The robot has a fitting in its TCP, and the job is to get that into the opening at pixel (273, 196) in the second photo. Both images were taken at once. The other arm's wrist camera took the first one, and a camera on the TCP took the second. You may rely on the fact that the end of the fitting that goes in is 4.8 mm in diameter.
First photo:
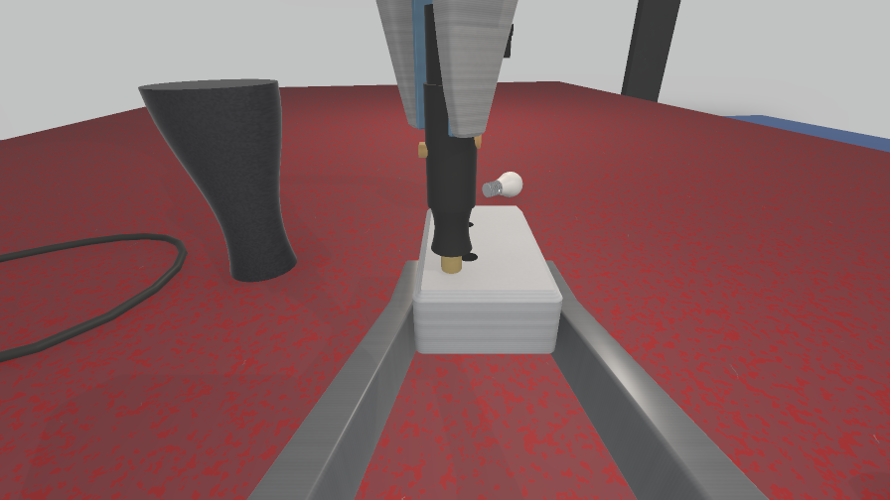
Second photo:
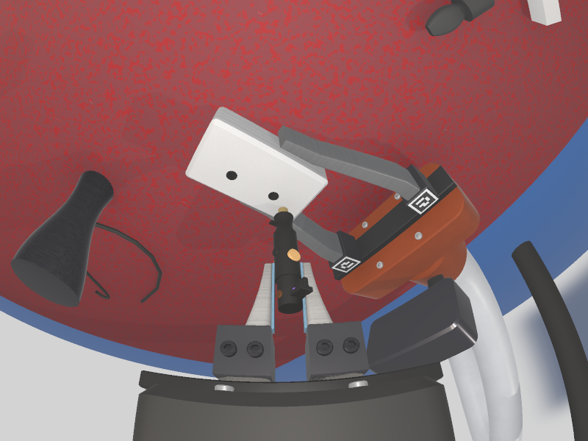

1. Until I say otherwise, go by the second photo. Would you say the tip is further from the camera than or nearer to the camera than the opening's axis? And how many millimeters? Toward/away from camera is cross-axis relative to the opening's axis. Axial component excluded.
Further, 7.9 mm

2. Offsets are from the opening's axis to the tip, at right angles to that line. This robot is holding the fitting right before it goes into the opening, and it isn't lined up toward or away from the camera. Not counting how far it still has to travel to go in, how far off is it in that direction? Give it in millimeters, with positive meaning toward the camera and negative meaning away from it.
-7.9 mm

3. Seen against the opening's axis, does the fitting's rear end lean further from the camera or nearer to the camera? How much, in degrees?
Further, 1°
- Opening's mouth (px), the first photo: (468, 256)
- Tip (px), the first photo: (451, 268)
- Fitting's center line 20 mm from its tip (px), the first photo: (451, 186)
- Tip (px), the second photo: (283, 210)
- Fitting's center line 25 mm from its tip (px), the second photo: (286, 251)
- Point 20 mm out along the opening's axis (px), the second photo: (273, 226)
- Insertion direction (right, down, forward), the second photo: [-0.05, -0.70, 0.72]
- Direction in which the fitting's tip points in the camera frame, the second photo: [-0.08, -0.71, 0.70]
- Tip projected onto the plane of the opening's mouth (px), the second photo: (282, 208)
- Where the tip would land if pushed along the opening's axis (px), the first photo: (451, 272)

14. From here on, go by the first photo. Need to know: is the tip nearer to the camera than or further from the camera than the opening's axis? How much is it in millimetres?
Nearer, 8.2 mm
